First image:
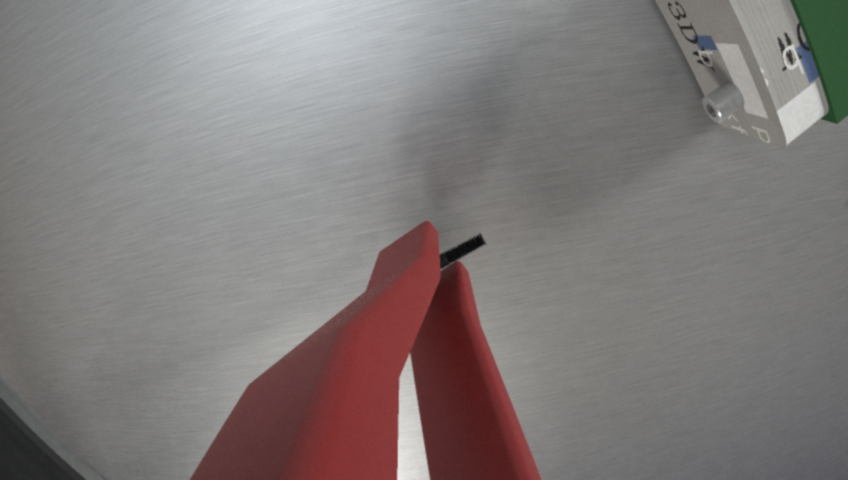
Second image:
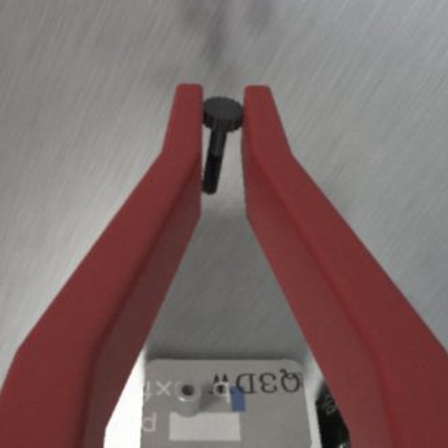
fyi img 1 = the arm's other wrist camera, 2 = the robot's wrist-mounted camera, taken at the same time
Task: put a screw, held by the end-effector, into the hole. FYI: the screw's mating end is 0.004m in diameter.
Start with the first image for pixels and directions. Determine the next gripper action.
Tilt the screw's rear end 5 deg down in the image and 4 deg away from the camera, pivoting on its tip. Shift the screw 5.6 mm down in the image and 3.5 mm towards the camera. Then push it straight in.
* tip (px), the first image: (483, 238)
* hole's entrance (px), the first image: (711, 110)
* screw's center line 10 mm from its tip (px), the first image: (451, 255)
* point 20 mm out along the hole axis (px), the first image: (655, 148)
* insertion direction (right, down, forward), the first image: [0.81, -0.54, -0.23]
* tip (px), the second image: (208, 190)
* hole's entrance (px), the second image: (188, 390)
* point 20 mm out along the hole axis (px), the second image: (189, 349)
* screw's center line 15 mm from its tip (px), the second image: (218, 138)
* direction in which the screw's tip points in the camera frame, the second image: [-0.12, 0.84, 0.54]
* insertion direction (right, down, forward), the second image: [-0.01, 0.86, 0.51]
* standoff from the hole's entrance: 72.6 mm
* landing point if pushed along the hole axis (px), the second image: (200, 376)
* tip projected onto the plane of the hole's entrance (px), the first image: (695, 96)
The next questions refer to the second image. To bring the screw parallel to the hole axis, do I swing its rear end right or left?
left
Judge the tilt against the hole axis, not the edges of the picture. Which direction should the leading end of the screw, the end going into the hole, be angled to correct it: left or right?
right
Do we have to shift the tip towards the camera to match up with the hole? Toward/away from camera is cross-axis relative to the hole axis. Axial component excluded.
yes
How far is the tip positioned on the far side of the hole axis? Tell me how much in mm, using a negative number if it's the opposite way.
5.6
